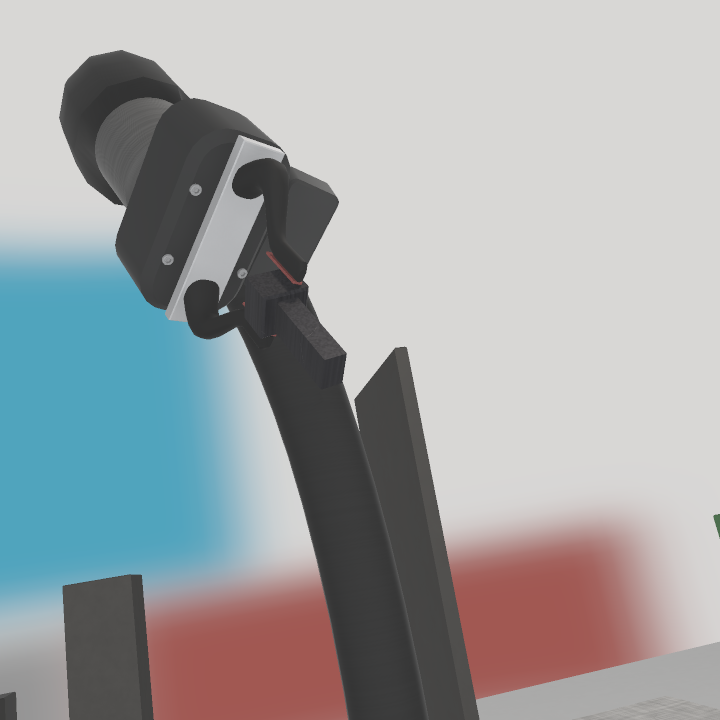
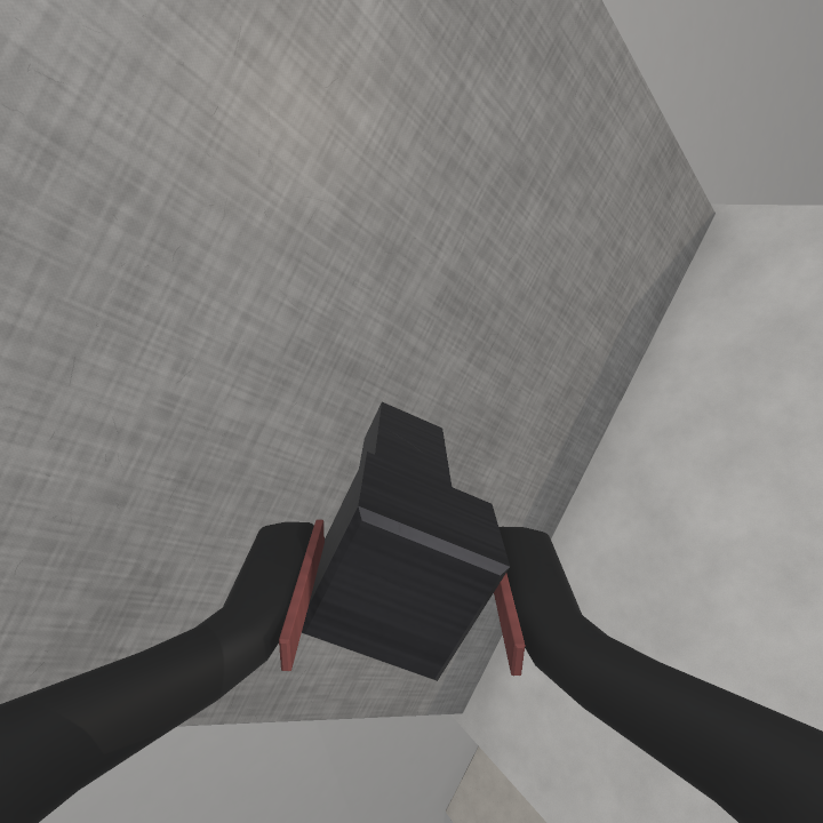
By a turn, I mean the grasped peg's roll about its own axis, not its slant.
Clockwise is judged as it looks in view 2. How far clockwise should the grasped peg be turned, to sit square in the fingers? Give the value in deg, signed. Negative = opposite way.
-23.7
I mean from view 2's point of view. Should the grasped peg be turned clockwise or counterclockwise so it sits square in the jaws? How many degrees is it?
Counterclockwise, 23.7°
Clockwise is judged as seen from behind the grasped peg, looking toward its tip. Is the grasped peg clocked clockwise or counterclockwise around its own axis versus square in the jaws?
Clockwise
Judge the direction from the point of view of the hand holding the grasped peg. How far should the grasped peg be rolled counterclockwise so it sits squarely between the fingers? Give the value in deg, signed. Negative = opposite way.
23.7
